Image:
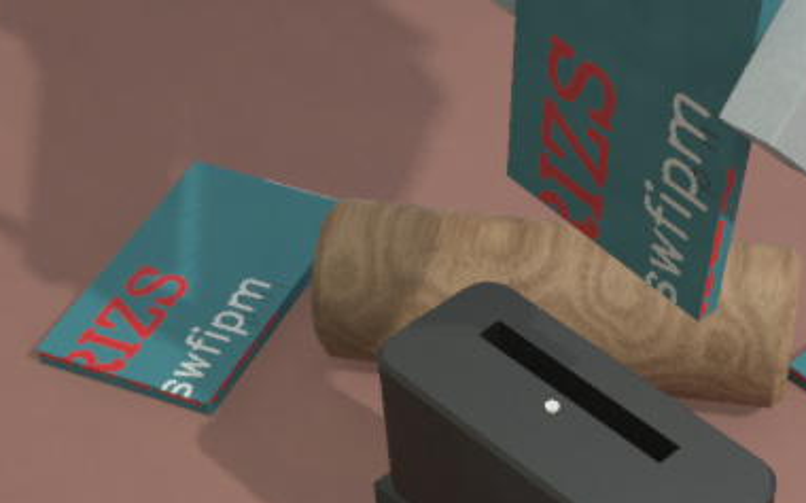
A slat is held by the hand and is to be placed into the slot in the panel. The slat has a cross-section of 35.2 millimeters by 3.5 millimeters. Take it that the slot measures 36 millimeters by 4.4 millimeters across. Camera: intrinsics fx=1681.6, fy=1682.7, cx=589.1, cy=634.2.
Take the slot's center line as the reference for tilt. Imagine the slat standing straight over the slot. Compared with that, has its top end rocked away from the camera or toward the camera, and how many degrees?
Toward the camera, 4.8 degrees.
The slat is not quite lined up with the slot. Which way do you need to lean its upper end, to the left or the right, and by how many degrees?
To the left, 3.8°
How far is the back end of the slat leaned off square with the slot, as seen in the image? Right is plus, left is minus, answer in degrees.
3.8°
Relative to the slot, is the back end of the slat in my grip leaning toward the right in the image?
Yes
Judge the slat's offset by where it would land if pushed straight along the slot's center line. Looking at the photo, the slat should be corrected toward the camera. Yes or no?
Yes
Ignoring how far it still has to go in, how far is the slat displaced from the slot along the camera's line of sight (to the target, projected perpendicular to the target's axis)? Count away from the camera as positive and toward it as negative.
+4.1 mm
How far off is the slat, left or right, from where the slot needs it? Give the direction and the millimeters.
3.9 mm right
